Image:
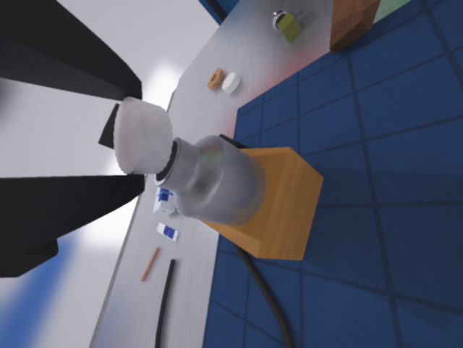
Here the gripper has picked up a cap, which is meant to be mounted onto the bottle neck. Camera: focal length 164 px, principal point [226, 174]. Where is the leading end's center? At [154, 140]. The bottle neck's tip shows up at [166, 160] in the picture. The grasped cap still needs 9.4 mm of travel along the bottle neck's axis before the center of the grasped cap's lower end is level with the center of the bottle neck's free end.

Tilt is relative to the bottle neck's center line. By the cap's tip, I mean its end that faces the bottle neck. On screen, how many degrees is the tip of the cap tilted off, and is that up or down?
18°, up

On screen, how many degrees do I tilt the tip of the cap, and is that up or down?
18°, down

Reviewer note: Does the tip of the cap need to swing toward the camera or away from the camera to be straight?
The tip needs to swing 16° toward the camera.

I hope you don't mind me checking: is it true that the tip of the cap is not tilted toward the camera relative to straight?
Yes

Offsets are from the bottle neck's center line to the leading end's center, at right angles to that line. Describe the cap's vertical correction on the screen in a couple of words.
Move it down

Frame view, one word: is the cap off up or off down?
up
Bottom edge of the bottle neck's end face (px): [155, 184]
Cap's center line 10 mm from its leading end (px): [134, 137]
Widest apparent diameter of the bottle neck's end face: 52 px
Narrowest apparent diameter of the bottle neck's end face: 16 px
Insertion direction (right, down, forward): [0.72, 0.34, 0.60]
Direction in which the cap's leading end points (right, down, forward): [0.64, -0.03, 0.76]
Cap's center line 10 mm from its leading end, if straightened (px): [134, 131]
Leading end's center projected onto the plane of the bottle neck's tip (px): [170, 148]
